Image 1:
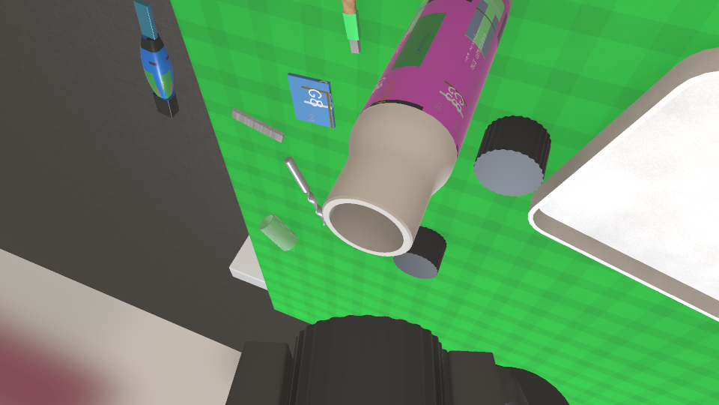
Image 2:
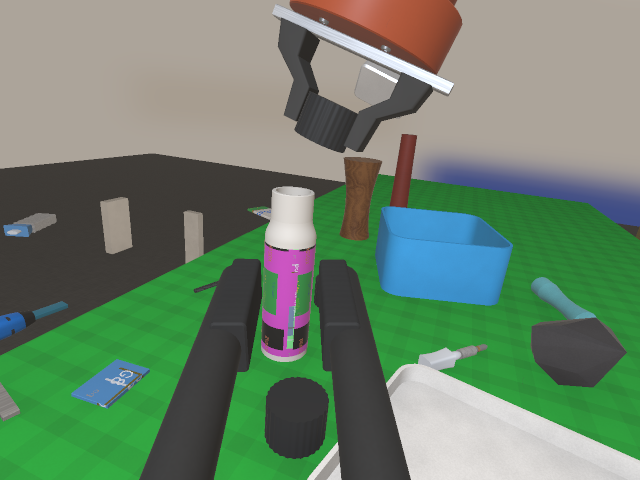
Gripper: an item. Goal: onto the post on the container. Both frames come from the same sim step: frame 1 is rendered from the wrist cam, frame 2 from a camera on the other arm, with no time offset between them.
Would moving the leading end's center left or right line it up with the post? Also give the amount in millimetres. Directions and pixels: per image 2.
13.0 mm left

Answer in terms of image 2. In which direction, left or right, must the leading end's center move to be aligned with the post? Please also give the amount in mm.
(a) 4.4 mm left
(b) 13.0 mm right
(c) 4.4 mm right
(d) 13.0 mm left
d

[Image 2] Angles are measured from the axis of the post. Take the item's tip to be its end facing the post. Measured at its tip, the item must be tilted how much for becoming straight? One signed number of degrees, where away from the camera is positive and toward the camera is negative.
-3°

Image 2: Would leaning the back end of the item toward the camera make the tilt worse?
Yes

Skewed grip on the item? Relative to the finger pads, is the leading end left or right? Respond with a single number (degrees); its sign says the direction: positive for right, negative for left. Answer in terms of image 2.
0

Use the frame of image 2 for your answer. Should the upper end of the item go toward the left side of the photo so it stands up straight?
Yes

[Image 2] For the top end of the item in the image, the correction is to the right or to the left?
left

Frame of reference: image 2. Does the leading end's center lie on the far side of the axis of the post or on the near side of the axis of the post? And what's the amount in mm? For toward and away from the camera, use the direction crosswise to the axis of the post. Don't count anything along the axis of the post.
0.3 mm to the near side
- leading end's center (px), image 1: (368, 347)
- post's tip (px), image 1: (365, 229)
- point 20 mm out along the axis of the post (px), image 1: (335, 295)
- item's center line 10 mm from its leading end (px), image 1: (366, 395)
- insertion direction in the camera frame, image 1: [0.37, -0.76, 0.53]
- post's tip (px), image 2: (293, 190)
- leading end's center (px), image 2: (319, 141)
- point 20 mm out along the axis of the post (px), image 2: (295, 156)
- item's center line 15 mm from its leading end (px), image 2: (330, 115)
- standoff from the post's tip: 30.0 mm
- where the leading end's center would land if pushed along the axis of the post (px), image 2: (315, 192)
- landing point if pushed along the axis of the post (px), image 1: (411, 235)

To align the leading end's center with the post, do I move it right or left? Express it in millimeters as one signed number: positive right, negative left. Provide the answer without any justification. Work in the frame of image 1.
-11.4

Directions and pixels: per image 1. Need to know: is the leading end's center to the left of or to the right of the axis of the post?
right
